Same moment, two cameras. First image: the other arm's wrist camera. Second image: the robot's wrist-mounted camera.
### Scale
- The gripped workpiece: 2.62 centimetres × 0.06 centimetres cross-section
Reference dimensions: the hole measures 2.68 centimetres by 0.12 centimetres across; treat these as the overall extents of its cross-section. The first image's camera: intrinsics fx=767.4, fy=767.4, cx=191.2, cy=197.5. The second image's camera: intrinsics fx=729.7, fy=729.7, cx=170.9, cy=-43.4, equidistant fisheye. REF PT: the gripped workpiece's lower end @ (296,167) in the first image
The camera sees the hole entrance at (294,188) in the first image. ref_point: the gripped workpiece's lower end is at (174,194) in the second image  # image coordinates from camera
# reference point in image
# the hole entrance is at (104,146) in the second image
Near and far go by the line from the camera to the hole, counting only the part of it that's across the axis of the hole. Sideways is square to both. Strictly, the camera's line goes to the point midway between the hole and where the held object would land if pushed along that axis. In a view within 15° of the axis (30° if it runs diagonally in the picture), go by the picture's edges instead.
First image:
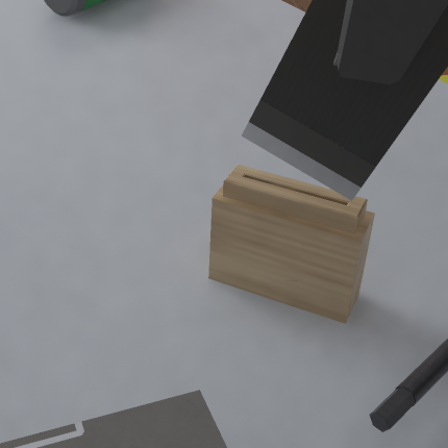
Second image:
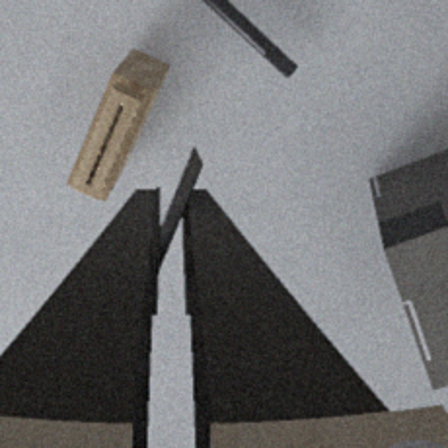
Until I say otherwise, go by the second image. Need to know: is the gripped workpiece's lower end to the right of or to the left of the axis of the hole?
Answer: right
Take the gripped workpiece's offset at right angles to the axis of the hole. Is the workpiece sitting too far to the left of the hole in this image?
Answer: No
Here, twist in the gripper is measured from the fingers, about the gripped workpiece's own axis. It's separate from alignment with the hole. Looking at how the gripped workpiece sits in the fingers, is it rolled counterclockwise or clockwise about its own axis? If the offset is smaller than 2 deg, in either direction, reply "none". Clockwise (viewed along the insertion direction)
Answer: clockwise
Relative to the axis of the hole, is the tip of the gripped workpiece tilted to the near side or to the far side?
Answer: far side
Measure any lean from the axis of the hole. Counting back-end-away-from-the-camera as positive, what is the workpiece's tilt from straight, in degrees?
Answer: -20.8 degrees
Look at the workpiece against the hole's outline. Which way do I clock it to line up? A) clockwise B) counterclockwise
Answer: A
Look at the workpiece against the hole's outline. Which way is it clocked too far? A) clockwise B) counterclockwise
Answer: B
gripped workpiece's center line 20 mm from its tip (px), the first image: (341,93)
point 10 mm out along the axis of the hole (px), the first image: (298,154)
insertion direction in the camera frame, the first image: [-0.02, 0.82, 0.57]
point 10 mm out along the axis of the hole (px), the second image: (95,160)
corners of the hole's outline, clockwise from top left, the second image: (119,104), (123,106), (89,185), (86,183)
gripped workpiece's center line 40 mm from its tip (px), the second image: (175,221)
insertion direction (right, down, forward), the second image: [0.16, -0.13, 0.98]
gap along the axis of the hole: 20.7 mm
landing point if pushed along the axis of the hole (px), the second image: (186,161)
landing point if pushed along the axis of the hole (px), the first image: (287,246)
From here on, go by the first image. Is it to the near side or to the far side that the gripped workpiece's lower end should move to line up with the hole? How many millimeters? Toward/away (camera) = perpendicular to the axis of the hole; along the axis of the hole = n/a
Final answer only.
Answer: far side, 23.1 mm
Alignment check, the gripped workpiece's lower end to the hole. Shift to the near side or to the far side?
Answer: far side
